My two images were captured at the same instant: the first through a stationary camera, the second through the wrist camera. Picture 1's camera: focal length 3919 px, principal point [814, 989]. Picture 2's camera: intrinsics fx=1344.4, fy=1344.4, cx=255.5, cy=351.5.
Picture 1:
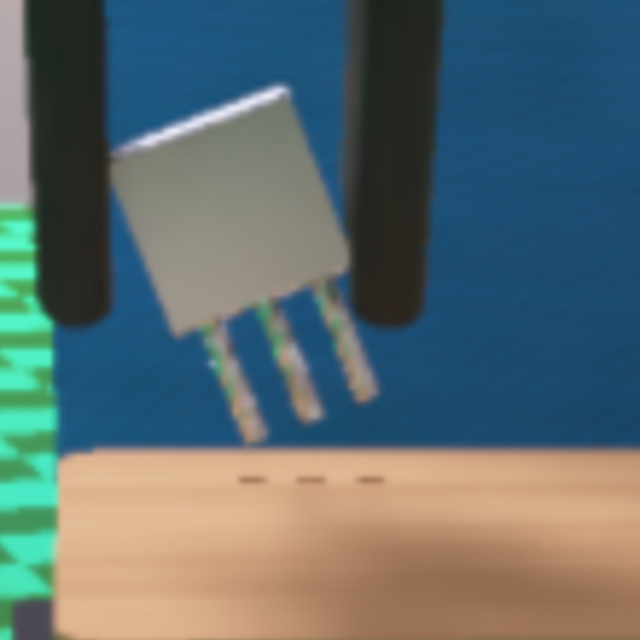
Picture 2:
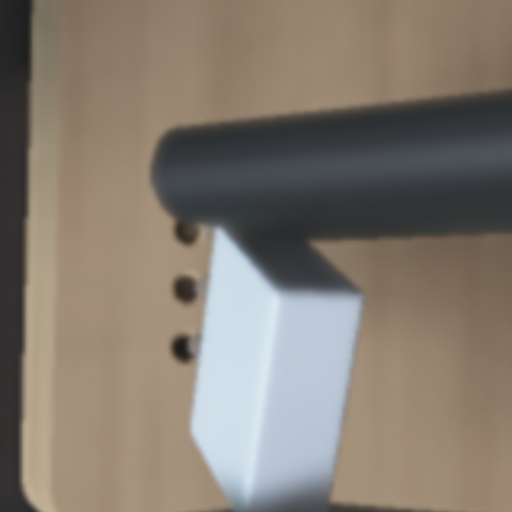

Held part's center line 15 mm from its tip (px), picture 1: [247, 253]
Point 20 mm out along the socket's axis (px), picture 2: [265, 274]
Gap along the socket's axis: 5.4 mm
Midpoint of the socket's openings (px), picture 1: [313, 479]
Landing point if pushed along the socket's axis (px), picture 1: [313, 480]
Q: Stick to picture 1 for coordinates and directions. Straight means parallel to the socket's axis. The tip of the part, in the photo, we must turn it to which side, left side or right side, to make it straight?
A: left
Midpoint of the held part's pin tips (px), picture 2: [207, 285]
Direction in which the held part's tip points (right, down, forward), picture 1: [0.33, 0.88, 0.35]
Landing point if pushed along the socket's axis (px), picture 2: [189, 288]
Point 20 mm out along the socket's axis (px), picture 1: [311, 247]
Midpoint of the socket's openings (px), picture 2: [187, 288]
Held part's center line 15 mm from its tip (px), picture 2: [255, 349]
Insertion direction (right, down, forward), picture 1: [-0.04, 0.94, 0.34]
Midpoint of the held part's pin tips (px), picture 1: [313, 417]
